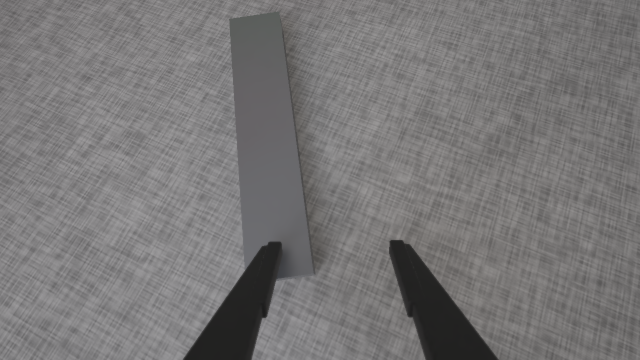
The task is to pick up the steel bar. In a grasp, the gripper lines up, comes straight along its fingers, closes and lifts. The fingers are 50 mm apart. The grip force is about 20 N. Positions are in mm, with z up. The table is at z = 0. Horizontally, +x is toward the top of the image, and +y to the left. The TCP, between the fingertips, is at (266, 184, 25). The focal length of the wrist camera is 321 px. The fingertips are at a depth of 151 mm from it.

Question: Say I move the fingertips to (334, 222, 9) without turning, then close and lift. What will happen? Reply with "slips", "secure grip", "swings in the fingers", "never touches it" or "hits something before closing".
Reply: secure grip

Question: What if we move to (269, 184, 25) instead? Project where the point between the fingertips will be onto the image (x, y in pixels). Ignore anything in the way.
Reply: (335, 239)

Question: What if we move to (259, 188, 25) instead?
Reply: (326, 263)

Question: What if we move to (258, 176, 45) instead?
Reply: (355, 259)
